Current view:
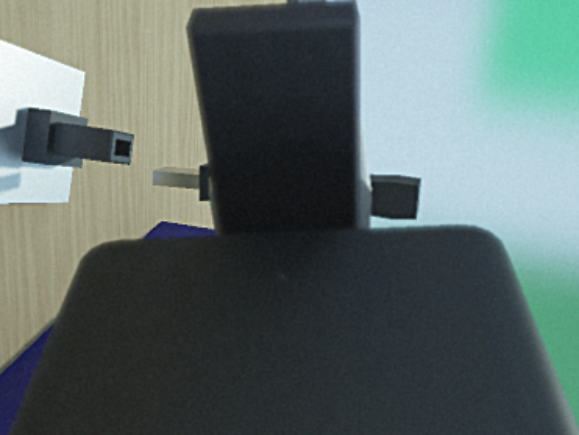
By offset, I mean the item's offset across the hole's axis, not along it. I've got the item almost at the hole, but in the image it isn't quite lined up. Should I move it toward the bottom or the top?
top
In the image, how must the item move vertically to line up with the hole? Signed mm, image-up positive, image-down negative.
+4.2 mm
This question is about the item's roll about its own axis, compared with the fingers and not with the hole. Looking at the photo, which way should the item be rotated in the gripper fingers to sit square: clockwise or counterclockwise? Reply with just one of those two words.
counterclockwise
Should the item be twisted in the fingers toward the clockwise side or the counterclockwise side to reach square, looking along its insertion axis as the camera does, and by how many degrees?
the counterclockwise side, 25 degrees
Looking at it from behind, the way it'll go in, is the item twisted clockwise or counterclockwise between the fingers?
clockwise
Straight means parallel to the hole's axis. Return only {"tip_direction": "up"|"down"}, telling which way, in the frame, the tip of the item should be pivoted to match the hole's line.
{"tip_direction": "up"}
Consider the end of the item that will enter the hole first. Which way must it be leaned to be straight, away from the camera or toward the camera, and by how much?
Toward the camera, 3°
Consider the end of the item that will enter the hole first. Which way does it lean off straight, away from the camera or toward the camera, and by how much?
Away from the camera, 3°
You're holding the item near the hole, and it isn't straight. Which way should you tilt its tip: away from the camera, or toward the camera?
toward
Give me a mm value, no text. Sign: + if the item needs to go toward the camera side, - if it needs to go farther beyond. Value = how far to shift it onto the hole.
7.3
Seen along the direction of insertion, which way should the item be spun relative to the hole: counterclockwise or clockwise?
It should be spun clockwise.
